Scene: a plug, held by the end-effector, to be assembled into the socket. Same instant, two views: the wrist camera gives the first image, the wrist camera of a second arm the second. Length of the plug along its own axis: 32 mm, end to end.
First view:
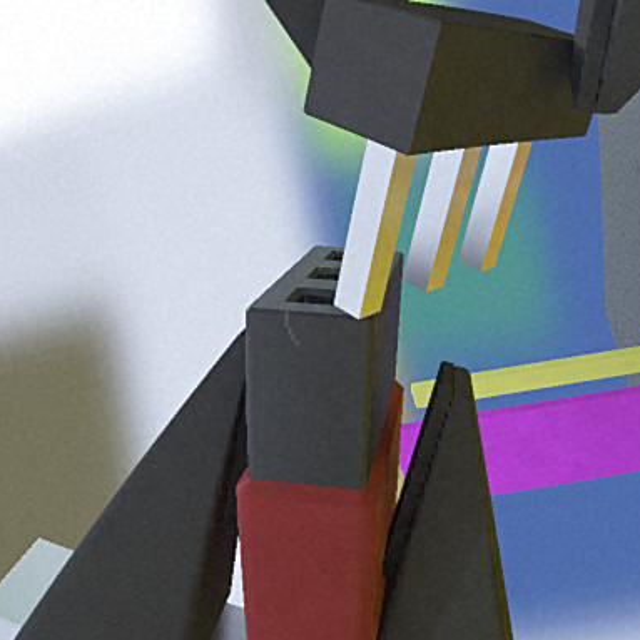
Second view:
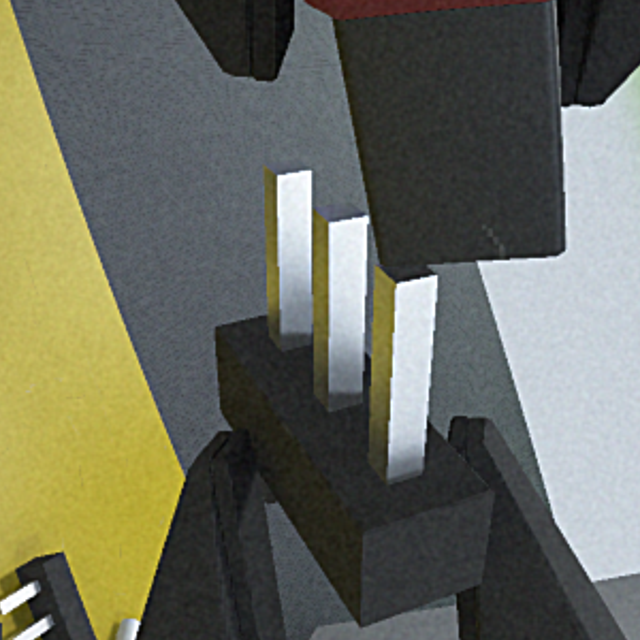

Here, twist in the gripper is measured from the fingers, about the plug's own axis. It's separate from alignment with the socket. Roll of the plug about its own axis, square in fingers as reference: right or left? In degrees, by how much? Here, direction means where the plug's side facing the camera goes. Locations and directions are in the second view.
right, 32.7°
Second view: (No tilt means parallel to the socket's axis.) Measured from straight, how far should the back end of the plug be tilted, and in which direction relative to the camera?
9.9°, away from the camera
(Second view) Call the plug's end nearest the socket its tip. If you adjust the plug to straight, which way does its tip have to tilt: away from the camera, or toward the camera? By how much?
Toward the camera, 9.9 degrees
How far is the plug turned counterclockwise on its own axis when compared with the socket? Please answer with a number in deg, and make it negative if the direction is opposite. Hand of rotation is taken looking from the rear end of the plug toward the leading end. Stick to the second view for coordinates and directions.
-31.8
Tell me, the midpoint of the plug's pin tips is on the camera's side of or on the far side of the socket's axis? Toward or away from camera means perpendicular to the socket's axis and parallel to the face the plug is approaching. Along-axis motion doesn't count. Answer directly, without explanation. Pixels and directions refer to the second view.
camera's side
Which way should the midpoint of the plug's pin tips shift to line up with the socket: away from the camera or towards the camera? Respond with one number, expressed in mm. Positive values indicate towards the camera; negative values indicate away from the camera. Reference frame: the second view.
-7
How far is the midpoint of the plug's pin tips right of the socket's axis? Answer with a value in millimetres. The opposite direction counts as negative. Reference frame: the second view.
-13
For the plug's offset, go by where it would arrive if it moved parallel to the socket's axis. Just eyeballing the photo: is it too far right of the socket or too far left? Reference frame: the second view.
It's too far left.
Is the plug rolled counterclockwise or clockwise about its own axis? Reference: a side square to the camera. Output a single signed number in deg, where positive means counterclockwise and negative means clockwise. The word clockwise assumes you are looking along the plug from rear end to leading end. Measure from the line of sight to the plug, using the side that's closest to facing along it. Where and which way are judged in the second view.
-25.6
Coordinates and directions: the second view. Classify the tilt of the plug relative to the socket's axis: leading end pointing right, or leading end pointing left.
right
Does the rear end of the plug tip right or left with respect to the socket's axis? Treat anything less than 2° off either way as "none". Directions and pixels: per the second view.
left
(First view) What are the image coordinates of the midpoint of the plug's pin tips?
(422, 283)
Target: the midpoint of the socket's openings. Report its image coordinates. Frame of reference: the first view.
(337, 274)
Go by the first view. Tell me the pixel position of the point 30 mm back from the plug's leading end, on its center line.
(488, 36)
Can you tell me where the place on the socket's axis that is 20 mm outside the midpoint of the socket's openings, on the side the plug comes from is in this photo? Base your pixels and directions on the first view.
(346, 121)
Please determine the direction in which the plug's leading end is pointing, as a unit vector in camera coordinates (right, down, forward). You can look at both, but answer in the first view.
[-0.24, 0.81, 0.54]
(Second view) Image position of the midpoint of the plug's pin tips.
(339, 212)
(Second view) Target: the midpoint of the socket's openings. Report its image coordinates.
(470, 137)
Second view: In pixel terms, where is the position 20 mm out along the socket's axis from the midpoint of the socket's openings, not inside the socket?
(487, 302)
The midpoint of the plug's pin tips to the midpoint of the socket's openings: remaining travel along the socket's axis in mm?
2 mm
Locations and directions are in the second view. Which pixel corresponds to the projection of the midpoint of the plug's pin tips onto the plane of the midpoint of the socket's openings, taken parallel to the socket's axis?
(336, 196)
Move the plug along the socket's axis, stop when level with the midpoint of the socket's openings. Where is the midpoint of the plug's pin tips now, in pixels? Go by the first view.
(421, 296)
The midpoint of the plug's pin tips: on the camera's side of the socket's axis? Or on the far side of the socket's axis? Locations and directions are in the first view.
camera's side
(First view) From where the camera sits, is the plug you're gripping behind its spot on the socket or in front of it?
In front
